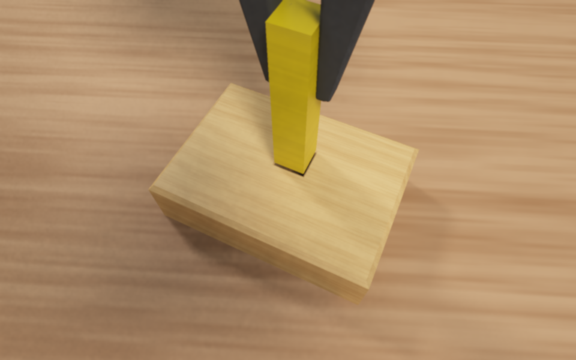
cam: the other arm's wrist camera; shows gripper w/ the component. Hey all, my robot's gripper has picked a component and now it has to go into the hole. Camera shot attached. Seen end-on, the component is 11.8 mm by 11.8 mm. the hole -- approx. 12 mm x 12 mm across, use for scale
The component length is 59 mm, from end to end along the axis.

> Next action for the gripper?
It's lined up and straight, so slide it straight in.
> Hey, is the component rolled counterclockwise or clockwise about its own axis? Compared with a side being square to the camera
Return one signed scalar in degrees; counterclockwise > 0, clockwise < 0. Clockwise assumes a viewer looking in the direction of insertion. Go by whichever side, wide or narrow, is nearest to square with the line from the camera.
-24
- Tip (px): (295, 156)
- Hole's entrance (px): (295, 157)
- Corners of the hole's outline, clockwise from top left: (287, 140), (316, 151), (303, 175), (273, 164)
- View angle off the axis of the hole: 35°
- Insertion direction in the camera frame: [0.00, 0.52, 0.85]
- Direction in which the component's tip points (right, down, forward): [0.00, 0.52, 0.85]
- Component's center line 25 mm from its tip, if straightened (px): (296, 110)
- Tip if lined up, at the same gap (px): (295, 156)
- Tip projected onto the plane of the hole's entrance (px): (295, 157)
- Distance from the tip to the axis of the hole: 0.1 mm
